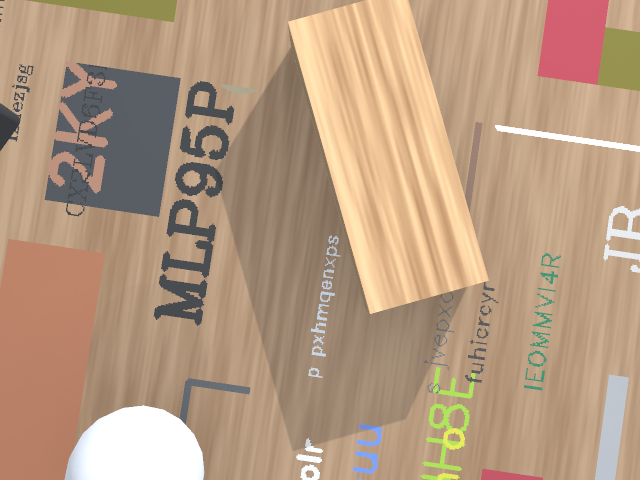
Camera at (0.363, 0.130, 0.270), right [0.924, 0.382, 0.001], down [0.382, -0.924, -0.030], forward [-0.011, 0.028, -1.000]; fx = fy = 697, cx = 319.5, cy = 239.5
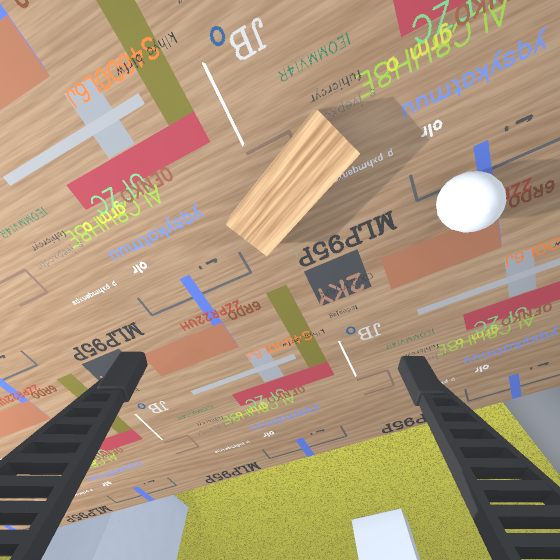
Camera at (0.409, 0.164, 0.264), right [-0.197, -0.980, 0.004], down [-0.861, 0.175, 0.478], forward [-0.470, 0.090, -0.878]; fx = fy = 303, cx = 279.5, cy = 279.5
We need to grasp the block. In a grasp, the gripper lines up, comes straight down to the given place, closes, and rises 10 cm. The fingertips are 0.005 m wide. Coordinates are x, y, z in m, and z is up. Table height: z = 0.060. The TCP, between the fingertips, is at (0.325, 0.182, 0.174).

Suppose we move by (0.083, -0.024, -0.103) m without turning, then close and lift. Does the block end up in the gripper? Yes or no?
No
